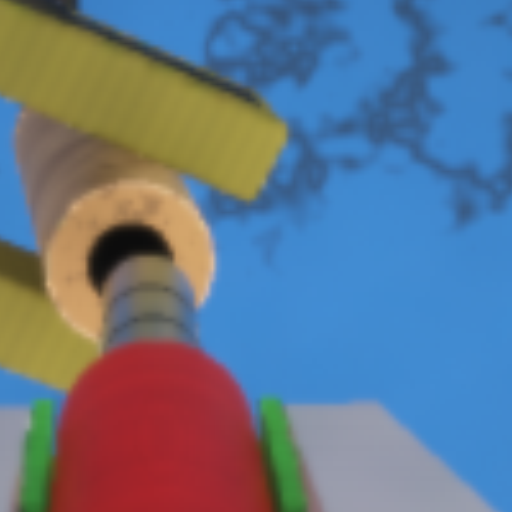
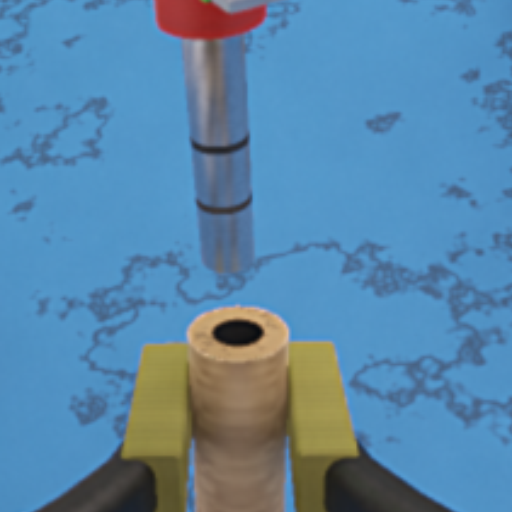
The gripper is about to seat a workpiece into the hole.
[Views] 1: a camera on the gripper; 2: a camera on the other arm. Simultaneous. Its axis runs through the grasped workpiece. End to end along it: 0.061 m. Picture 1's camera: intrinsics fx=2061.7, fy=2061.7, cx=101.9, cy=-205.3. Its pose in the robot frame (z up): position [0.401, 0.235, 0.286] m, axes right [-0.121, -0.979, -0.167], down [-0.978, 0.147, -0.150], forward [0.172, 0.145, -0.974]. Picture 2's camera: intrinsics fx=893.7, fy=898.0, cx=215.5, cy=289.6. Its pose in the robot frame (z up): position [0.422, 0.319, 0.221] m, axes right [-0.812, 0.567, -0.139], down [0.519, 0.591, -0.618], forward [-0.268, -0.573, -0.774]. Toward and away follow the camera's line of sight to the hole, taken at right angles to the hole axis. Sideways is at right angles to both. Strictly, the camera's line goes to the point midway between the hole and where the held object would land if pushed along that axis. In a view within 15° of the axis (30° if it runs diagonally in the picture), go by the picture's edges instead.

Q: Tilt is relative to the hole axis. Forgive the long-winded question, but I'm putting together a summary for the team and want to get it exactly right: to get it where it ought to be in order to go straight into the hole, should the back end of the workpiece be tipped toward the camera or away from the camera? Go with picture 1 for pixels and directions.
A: Away

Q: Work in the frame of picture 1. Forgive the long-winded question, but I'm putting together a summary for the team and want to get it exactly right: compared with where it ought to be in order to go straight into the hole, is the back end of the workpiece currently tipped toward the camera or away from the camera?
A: Toward

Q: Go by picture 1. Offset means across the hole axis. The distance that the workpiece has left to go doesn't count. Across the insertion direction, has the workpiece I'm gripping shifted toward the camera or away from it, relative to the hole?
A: It has shifted toward the camera.

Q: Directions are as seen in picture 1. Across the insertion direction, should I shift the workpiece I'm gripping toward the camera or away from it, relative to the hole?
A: I should shift it away from the camera.

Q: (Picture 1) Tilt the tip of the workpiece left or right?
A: Left
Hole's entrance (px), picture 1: (130, 264)
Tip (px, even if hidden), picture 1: (148, 297)
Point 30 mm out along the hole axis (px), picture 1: (194, 435)
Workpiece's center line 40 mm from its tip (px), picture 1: (159, 503)
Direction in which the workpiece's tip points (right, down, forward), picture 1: [0.01, -0.01, 1.00]
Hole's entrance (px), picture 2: (238, 332)
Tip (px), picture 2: (228, 263)
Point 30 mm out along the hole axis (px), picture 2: (234, 97)
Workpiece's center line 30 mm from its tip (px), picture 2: (211, 16)
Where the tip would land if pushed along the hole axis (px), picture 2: (229, 335)
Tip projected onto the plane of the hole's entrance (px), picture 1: (129, 249)
